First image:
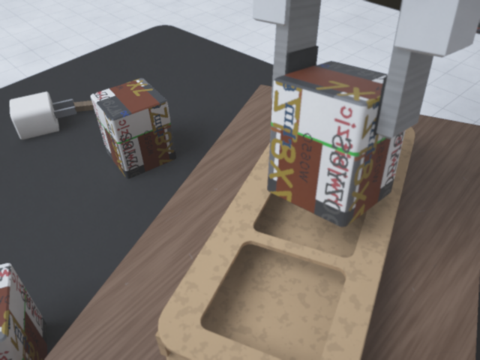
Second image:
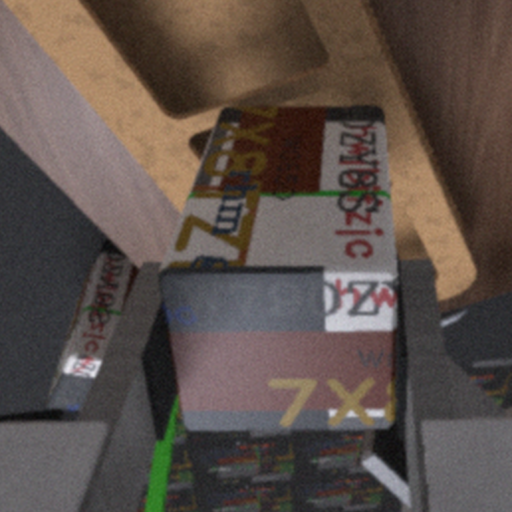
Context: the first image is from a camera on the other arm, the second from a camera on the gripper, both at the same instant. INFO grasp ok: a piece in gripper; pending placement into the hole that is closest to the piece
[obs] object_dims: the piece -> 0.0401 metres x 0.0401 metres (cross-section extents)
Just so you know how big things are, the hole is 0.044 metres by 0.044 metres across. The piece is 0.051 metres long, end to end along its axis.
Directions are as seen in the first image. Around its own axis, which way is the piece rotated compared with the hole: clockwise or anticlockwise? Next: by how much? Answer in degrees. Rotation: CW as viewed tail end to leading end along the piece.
20° clockwise

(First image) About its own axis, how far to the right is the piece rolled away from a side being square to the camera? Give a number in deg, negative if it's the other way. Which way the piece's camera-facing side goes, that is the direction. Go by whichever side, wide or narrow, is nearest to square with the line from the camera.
-30

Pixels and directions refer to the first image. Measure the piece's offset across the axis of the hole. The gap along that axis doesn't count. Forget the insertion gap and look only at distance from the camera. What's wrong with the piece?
Too far from the camera.

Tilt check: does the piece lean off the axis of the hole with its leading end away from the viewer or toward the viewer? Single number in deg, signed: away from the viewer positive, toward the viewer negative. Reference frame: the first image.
-12

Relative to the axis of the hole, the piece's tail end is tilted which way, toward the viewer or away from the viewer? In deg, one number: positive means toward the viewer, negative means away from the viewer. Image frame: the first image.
-12
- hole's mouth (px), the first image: [314, 209]
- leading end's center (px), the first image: [329, 191]
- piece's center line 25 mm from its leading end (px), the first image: [336, 140]
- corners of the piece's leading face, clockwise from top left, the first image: [267, 191], [318, 163], [390, 192], [342, 228]
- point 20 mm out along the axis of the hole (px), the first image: [317, 175]
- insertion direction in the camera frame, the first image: [0.03, 0.75, 0.66]
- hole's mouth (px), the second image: [295, 165]
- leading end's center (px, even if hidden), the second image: [305, 172]
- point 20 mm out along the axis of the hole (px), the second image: [296, 228]
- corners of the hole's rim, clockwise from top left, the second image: [182, 138], [342, 82], [396, 189], [255, 235]
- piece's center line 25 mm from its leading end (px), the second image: [296, 246]
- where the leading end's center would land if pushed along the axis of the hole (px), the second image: [304, 148]
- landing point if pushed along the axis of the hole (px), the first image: [327, 204]

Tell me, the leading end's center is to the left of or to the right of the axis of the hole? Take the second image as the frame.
right

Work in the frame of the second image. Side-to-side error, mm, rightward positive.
2 mm
